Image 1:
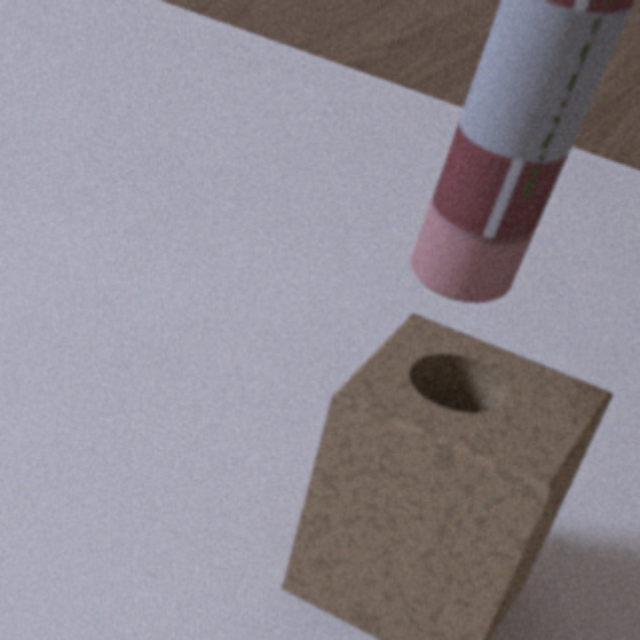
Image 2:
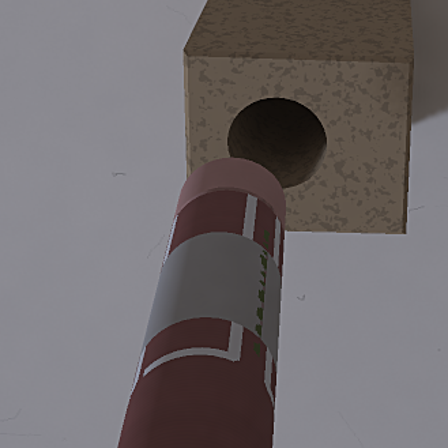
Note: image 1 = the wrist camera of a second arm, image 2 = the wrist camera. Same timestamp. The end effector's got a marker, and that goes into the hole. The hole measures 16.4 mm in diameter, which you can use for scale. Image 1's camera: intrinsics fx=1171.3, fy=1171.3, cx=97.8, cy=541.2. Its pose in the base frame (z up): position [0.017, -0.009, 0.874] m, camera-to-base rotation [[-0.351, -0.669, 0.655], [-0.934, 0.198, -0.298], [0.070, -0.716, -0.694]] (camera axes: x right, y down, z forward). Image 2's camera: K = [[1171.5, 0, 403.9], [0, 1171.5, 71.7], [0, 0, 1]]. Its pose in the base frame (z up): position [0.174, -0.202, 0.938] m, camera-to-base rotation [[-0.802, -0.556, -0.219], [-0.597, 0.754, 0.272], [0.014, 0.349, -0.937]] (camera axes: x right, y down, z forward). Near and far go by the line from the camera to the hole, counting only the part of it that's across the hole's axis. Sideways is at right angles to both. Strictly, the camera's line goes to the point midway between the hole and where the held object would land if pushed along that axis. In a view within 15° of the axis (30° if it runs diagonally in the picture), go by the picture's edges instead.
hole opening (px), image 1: (458, 382)
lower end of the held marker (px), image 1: (458, 277)
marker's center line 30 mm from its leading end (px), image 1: (531, 92)
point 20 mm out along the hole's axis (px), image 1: (494, 277)
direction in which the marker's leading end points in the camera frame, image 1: [-0.11, 0.69, 0.71]
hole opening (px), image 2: (277, 143)
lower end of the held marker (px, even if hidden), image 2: (232, 203)
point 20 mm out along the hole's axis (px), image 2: (265, 198)
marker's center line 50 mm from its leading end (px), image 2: (202, 409)
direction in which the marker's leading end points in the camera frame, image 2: [-0.07, -0.35, 0.93]
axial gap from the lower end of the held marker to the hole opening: 19 mm
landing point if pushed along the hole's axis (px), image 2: (246, 151)
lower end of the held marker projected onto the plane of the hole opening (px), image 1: (426, 375)
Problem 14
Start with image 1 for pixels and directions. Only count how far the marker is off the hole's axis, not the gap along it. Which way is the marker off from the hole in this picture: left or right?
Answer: left
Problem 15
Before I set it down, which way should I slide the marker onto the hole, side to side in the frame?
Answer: Right
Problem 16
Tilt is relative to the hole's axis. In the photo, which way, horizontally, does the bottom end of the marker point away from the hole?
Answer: Left
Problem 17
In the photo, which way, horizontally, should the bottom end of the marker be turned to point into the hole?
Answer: Right
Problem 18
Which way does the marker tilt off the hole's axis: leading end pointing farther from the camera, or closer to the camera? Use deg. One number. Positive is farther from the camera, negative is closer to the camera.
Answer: +1
